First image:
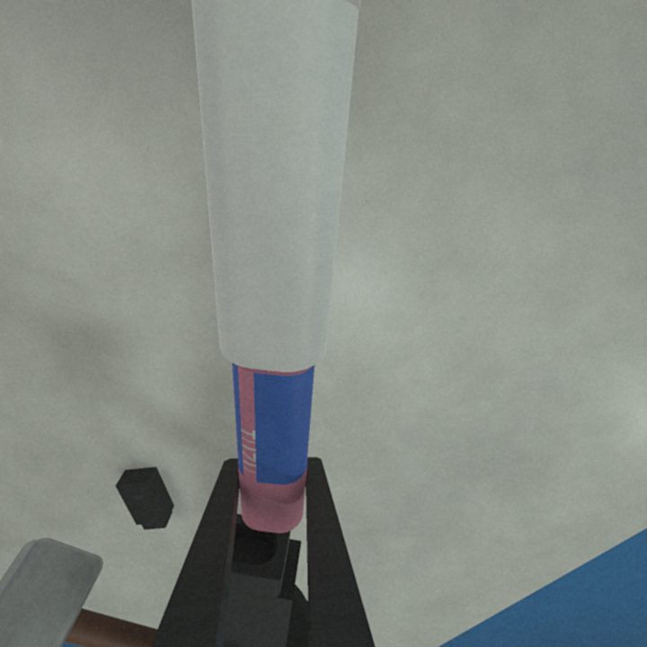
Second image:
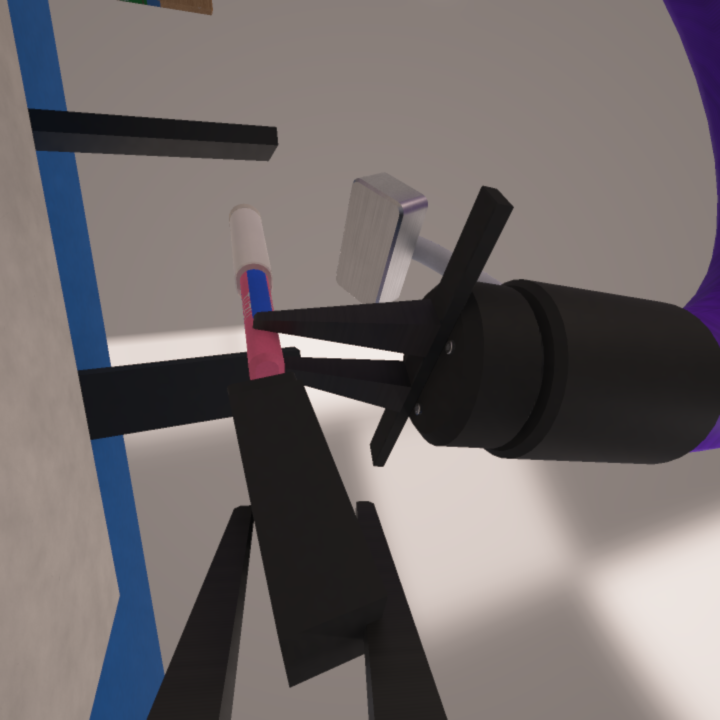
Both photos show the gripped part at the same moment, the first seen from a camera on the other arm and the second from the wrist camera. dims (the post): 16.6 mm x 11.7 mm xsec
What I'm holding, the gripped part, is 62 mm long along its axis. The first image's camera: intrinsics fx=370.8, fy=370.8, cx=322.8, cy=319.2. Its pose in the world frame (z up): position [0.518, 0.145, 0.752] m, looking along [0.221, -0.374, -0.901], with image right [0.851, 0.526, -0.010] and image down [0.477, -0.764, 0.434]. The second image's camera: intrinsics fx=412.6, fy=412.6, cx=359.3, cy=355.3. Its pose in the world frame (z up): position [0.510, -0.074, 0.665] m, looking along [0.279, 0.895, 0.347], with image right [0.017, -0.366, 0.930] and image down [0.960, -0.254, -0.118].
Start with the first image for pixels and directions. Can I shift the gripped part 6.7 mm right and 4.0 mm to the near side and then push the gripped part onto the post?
Not yet. Swing the gripped part's tail end 4° right and 5° to the far side, pivoting on its leading end. Then make that move, and guide it straight on.
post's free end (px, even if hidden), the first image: x=272, y=514
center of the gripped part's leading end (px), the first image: x=249, y=542
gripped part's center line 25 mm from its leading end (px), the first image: x=246, y=592
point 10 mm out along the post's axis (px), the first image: x=272, y=535
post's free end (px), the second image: x=267, y=374
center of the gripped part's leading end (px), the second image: x=265, y=405
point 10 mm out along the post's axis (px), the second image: x=270, y=396
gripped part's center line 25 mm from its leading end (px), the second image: x=285, y=477
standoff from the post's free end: 19.7 mm
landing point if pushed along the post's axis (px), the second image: x=259, y=359
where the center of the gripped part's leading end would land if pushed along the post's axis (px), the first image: x=247, y=503
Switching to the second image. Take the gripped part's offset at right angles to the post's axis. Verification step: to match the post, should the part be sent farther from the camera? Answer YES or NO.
YES
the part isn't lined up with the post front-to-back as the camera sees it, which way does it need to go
back, away from the camera
